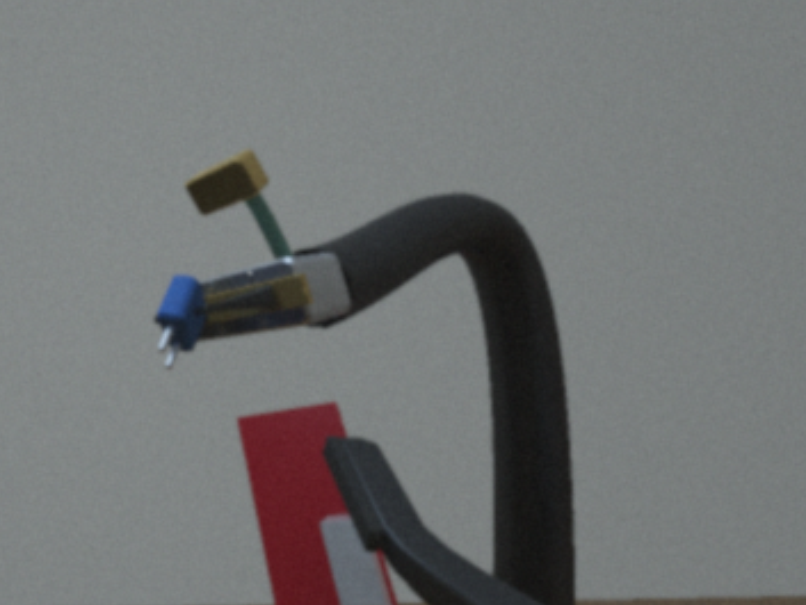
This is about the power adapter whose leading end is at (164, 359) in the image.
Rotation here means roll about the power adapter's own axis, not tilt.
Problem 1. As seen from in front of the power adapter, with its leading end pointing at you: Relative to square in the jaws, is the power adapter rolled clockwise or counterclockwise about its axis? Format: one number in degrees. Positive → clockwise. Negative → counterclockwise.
+32
